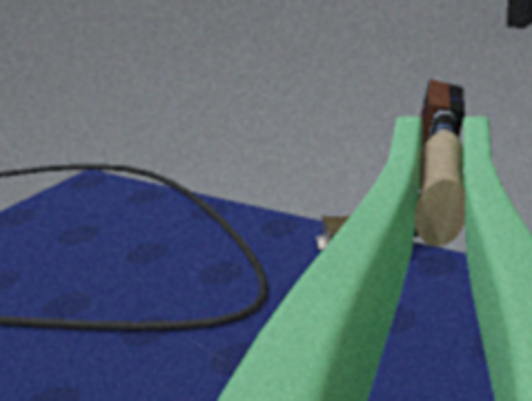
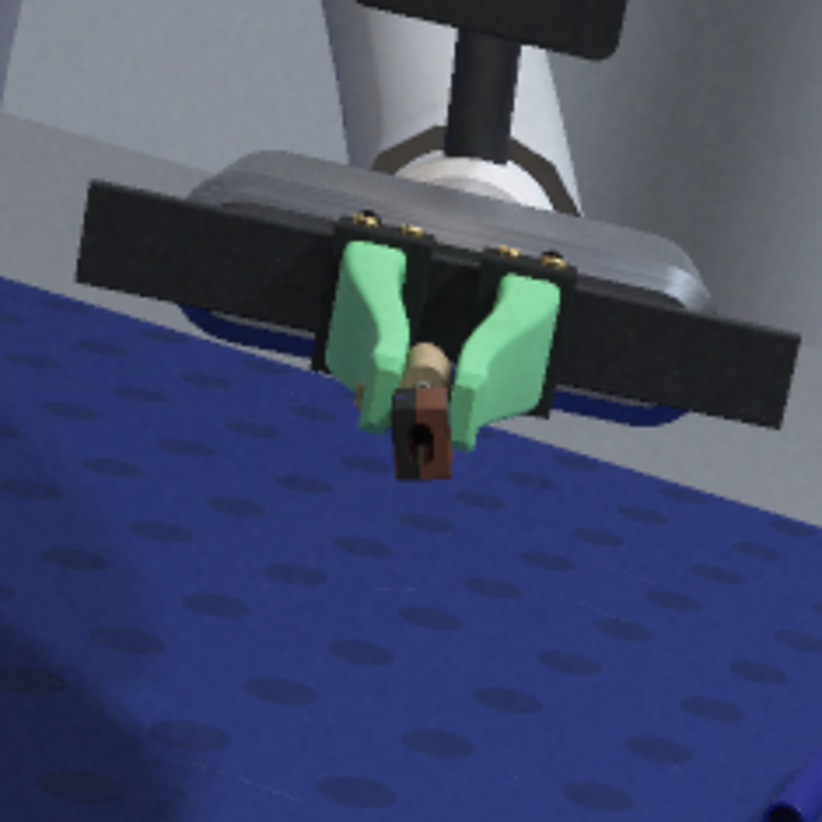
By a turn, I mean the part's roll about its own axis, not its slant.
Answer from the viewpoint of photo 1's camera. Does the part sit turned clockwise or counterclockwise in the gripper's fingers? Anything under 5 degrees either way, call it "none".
clockwise

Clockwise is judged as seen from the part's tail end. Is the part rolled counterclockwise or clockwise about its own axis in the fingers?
clockwise

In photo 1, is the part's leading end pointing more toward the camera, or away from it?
away
